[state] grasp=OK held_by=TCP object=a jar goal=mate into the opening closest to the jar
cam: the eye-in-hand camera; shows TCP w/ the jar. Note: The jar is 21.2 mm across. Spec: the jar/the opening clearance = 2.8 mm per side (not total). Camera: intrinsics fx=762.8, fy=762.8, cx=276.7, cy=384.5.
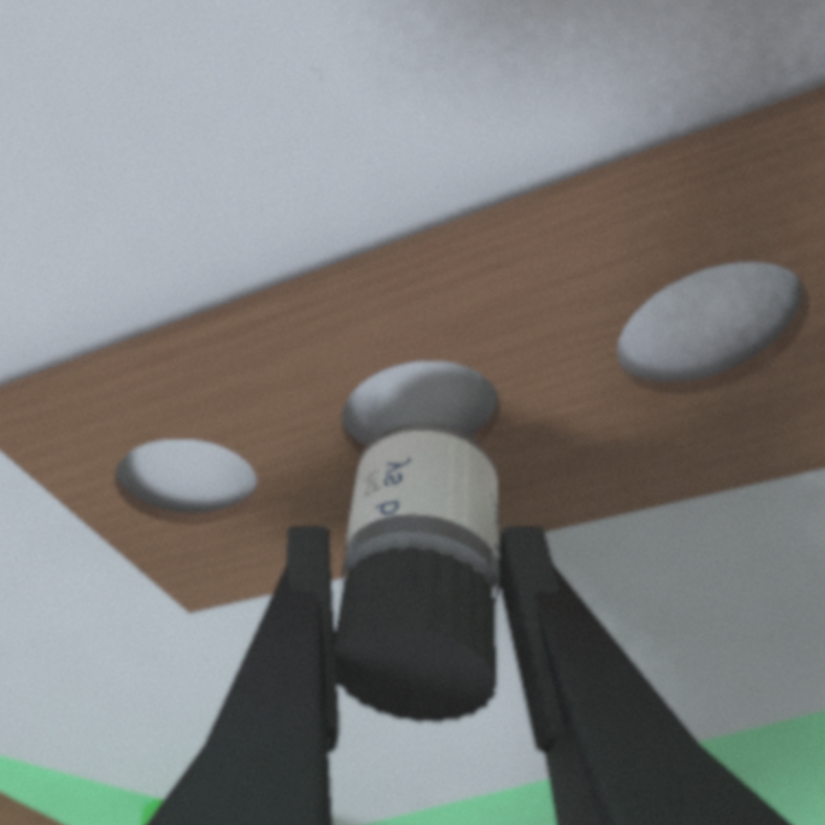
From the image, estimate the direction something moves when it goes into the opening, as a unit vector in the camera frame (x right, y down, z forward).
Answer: [0.00, -0.72, 0.69]
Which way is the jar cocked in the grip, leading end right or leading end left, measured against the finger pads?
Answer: right
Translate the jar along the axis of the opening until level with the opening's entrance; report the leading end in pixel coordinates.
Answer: (418, 416)
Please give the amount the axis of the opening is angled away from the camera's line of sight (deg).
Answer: 50
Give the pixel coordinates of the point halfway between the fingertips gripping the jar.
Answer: (412, 539)
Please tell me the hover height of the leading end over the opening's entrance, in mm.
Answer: 10.3
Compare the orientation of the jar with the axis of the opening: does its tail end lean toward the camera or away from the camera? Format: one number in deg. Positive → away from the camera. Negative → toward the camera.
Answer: -11
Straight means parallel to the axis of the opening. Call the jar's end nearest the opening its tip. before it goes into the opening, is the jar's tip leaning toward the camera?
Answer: no
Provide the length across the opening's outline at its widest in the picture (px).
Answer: 160
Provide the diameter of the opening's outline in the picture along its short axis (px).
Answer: 102
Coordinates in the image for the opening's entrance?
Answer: (420, 417)
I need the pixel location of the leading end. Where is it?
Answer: (427, 465)
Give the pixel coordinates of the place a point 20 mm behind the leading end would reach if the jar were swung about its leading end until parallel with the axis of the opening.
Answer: (446, 578)
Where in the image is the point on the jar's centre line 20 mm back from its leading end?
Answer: (419, 564)
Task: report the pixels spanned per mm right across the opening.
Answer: 6.0
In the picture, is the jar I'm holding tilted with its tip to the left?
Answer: No
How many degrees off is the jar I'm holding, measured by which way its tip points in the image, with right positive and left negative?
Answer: 9°
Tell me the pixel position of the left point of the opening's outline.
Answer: (342, 429)
